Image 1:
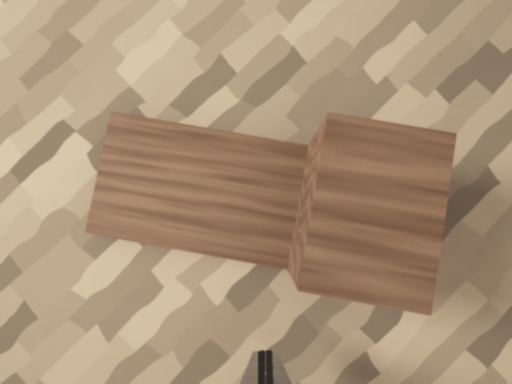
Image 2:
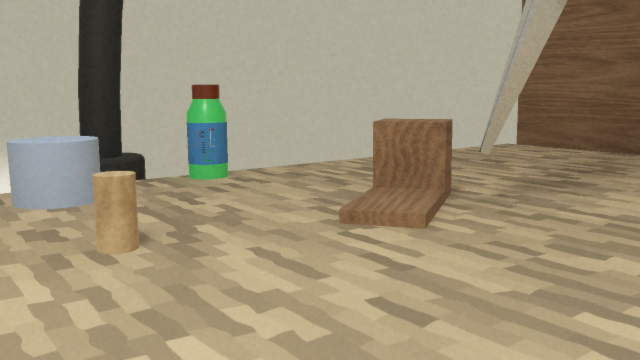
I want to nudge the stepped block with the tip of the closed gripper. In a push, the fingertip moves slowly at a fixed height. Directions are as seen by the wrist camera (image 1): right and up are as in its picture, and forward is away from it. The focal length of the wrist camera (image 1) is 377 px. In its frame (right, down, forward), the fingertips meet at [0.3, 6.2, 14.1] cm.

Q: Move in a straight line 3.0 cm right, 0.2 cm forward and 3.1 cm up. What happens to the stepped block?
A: It slides, and turns counterclockwise by about 10° (seen from above).

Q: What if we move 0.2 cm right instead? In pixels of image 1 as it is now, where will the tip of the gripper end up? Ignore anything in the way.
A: [271, 357]

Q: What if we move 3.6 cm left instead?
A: [168, 357]

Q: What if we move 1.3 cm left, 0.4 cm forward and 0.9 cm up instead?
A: [230, 328]

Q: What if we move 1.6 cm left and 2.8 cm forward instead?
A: [227, 329]
